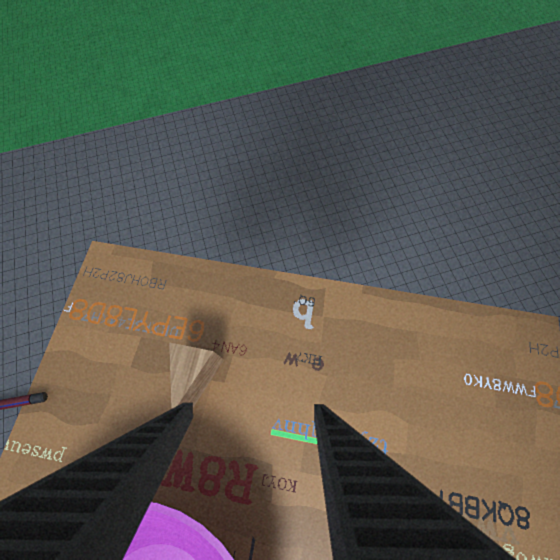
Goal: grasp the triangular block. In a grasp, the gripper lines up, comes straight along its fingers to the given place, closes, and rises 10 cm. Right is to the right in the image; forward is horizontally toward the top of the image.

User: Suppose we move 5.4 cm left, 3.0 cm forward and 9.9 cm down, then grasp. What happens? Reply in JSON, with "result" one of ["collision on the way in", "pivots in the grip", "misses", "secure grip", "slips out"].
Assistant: {"result": "secure grip"}

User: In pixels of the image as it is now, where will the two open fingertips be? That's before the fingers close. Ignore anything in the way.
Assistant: [156, 362] and [222, 362]

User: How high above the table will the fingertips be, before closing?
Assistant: 3.7 cm

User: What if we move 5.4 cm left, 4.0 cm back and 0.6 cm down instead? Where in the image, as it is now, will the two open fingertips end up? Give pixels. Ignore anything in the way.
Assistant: [33, 531] and [160, 534]

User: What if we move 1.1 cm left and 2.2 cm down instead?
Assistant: [179, 409] and [283, 411]

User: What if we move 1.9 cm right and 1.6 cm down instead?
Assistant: [247, 409] and [356, 411]

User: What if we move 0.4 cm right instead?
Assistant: [204, 409] and [325, 411]
